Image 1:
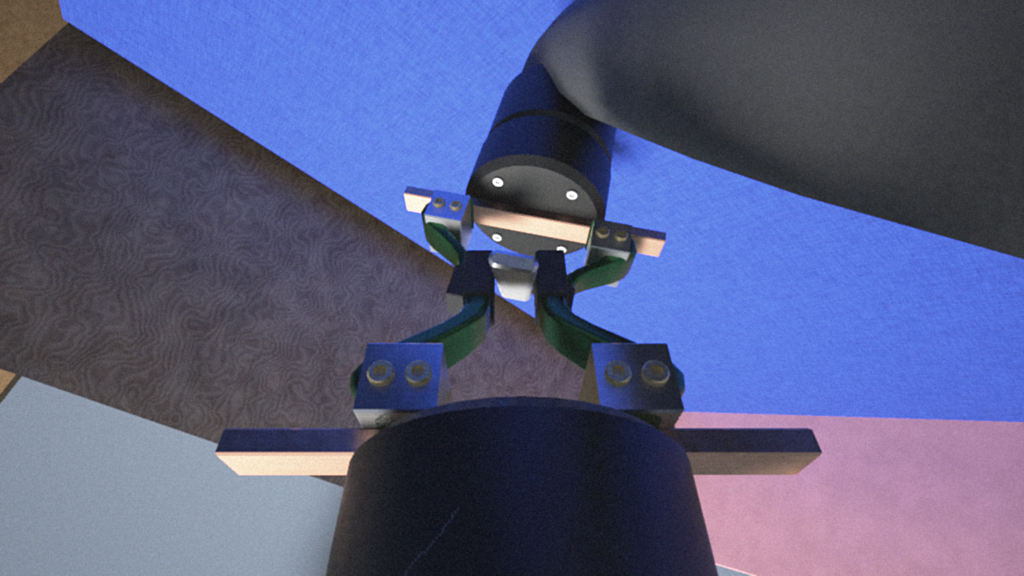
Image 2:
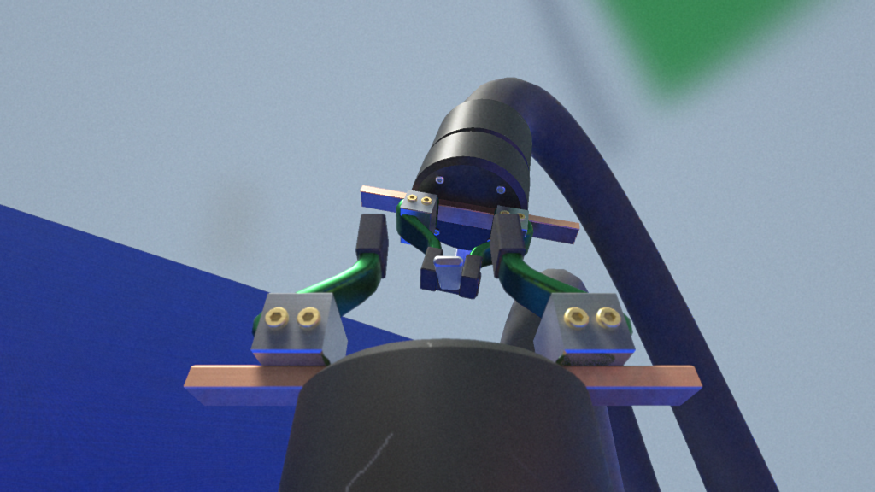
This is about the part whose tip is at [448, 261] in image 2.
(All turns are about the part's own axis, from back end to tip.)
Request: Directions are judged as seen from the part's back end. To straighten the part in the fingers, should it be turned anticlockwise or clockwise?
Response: anticlockwise
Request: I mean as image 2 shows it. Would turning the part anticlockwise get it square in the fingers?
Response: no
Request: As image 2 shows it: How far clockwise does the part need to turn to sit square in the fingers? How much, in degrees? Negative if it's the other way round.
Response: 11
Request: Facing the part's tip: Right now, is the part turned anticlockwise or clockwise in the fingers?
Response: anticlockwise
